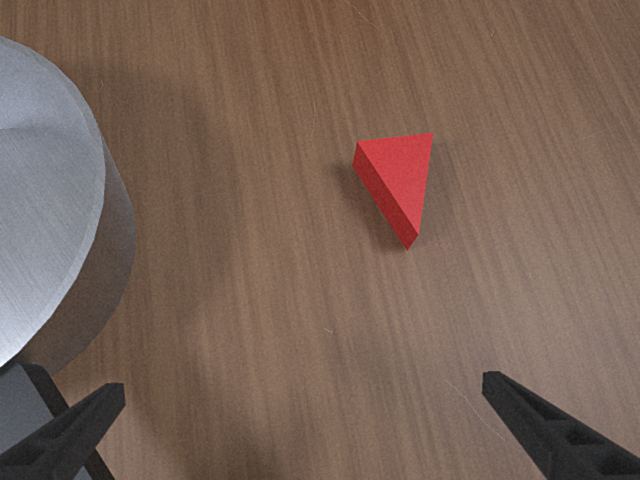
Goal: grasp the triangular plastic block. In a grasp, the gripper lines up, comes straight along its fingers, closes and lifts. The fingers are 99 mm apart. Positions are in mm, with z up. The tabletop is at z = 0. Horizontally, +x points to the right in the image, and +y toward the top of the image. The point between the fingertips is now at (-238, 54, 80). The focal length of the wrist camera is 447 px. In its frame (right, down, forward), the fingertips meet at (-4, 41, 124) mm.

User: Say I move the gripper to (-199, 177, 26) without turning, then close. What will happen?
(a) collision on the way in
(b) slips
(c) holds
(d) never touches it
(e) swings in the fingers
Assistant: d
